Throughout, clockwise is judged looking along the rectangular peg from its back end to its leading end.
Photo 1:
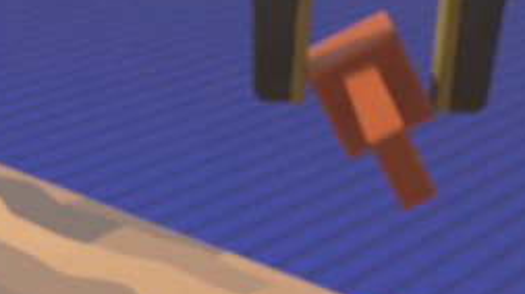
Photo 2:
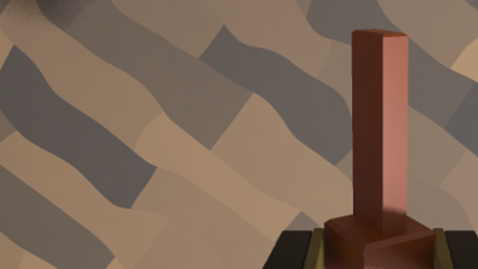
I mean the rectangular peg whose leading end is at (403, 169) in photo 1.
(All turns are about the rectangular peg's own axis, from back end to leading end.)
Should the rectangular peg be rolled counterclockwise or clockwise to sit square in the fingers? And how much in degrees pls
counterclockwise, 31.0 deg
